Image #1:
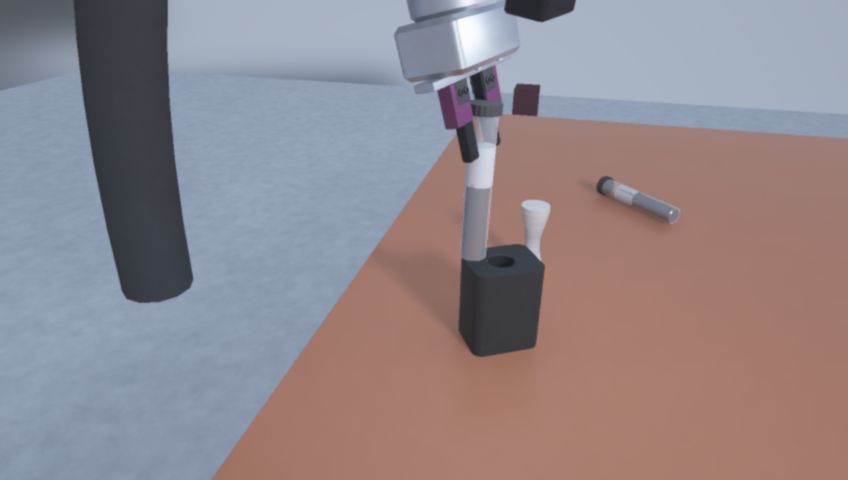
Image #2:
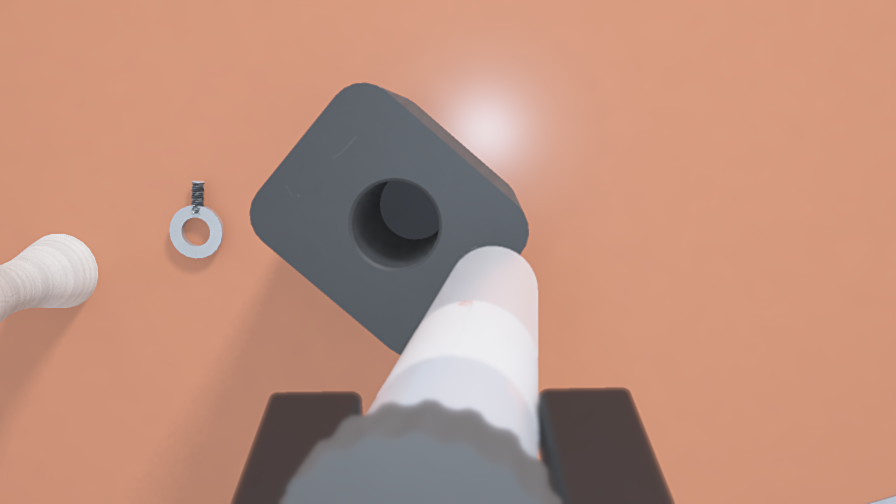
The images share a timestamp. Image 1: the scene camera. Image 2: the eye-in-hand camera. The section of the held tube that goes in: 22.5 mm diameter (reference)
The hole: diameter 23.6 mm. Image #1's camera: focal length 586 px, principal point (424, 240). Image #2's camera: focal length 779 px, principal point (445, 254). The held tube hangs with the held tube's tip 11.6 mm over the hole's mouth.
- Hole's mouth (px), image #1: (501, 260)
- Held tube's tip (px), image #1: (472, 256)
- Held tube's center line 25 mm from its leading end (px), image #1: (474, 228)
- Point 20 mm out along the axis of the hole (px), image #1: (502, 240)
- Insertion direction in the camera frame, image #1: [-0.01, 0.89, 0.45]
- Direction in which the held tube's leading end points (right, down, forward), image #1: [-0.04, 0.92, 0.40]
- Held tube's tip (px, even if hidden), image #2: (493, 289)
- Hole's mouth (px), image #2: (394, 225)
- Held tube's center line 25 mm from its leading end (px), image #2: (486, 312)
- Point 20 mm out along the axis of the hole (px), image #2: (385, 235)
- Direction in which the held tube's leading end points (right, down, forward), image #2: [0.12, -0.16, 0.98]
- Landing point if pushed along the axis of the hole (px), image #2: (492, 280)
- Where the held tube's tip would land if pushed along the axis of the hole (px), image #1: (471, 268)
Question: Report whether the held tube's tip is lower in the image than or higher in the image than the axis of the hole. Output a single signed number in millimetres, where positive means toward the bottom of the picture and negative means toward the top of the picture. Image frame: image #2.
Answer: 15
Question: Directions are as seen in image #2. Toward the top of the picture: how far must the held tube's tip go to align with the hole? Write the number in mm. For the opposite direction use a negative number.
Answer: 15
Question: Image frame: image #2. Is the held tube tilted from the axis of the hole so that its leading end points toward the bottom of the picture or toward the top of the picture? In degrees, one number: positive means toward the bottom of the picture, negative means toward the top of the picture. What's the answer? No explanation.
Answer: 0
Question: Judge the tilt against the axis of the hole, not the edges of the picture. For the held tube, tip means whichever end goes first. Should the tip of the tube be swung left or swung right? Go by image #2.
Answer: It should be swung left.
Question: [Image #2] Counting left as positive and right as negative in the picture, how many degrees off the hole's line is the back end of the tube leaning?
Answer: 4°
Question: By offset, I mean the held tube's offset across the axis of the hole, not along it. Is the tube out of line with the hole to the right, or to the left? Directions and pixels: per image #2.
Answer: right
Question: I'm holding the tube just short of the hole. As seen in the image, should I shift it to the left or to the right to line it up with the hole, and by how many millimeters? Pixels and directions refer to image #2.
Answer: To the left, 26 mm
